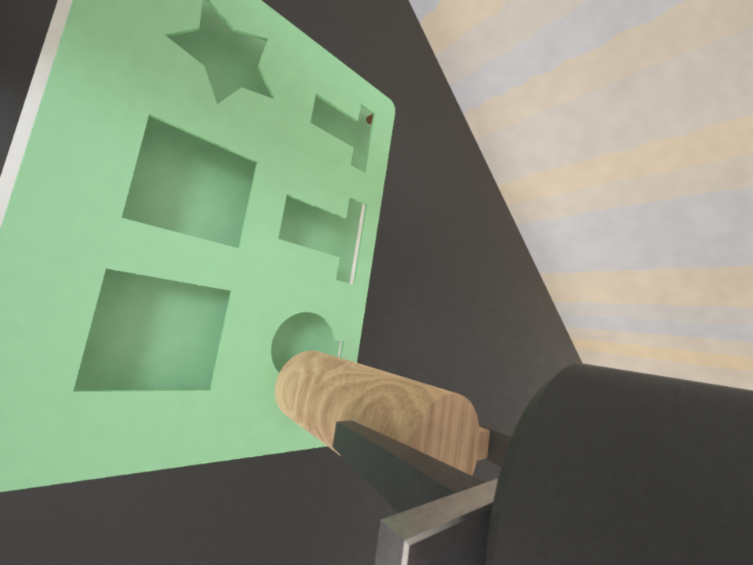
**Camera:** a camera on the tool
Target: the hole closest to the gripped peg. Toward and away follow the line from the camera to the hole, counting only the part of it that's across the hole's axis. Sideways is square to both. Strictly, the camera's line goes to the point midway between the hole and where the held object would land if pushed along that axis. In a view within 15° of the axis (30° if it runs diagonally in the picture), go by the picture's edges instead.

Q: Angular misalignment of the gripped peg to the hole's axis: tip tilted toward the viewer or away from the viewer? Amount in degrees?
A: 0°

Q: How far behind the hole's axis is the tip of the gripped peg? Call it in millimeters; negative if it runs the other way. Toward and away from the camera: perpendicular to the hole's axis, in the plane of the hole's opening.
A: 10

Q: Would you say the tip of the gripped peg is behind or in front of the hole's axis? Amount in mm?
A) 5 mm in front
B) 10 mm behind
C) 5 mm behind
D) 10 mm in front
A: B

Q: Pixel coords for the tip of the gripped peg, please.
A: (308, 384)

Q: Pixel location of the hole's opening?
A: (305, 346)

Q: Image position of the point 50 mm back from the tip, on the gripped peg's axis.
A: (368, 414)

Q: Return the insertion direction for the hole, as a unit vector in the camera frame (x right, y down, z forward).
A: [-0.64, 0.01, 0.77]

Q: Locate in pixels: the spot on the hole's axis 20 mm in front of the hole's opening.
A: (325, 352)

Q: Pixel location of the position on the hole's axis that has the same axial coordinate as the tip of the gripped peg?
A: (305, 346)

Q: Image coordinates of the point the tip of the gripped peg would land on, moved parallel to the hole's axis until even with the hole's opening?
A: (307, 384)
